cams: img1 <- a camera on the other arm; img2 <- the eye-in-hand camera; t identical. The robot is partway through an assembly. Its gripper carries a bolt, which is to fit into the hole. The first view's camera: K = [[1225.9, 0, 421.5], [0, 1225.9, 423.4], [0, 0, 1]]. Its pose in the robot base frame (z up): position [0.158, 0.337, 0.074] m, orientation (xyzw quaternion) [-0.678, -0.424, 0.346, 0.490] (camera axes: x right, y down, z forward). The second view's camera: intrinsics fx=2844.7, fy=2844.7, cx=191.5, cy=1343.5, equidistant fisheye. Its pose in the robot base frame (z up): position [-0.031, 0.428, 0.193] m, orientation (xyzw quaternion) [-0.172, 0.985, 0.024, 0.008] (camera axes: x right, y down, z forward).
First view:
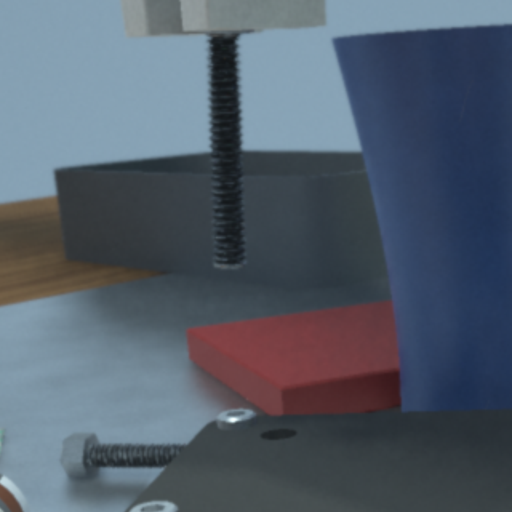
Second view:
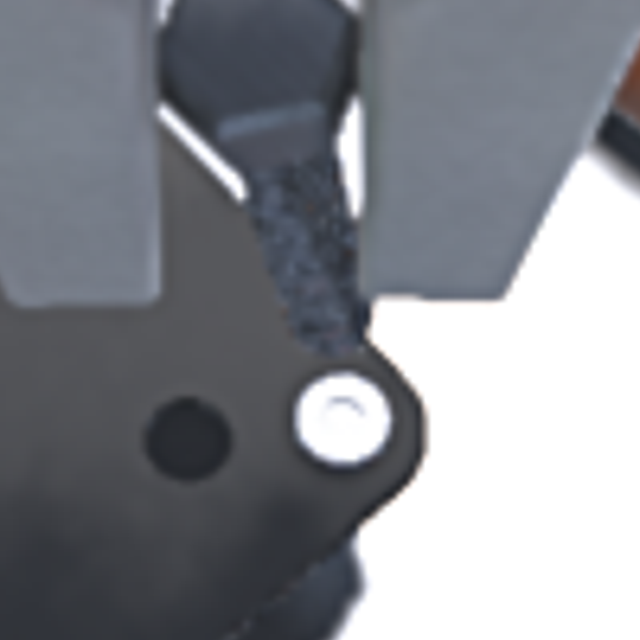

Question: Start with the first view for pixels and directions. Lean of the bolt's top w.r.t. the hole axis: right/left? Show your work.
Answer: Tip at (230, 264)
30 mm back along its center line: (223, 52)
If it were straight, that would be at (209, 51)
The difference has a component of 14.3 px right
At about 7.25 px/mm, that's 14.3 / 7.25 = 2.0 mm
Its top leans asin(2.0 / 30) = 4° that way, so its tip points left
Answer: right
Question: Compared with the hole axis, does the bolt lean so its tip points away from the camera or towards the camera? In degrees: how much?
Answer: away, 5°
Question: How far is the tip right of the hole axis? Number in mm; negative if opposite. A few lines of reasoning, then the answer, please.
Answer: Tip at (230, 264), hole at (278, 434)
Gap along the axis ≈ 24.6 mm
Pushed straight in, it lands at (245, 425)
Its miss has a component of 31.9 px left
Scale that way ≈ 6.71 px/mm
Offset = 31.9 / 6.71 = 4.8 mm
Answer: -4.8
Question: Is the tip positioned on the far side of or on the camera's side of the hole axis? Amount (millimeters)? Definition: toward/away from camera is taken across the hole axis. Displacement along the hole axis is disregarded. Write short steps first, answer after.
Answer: The first view: tip at (230, 264), hole at (278, 434)
The second view: tip at (333, 315), hole at (188, 439)
Let g be the gap along the axis, d the offset away from the first view's camera, and s the offset to the right in the first view
s ≈ -4.7 mm
In the first view it looks 25.5 mm out along the axis: 0.96 g + 0.28 d = 25.5
In the second view it looks 8.2 mm across the axis (right is positive): 0.77 d - 0.64 s = 8.2
Solving: g = 24.6 mm, d = 6.7 mm
Answer: far side, 6.7 mm
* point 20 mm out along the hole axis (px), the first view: (266, 300)
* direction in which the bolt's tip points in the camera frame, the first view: [-0.02, 0.93, 0.35]
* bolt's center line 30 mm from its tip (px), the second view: (272, 105)
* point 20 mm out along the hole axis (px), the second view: (179, 342)
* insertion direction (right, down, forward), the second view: [0.02, -0.04, 1.00]
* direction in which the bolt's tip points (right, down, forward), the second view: [0.13, -0.05, 0.99]
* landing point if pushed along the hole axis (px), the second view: (322, 438)
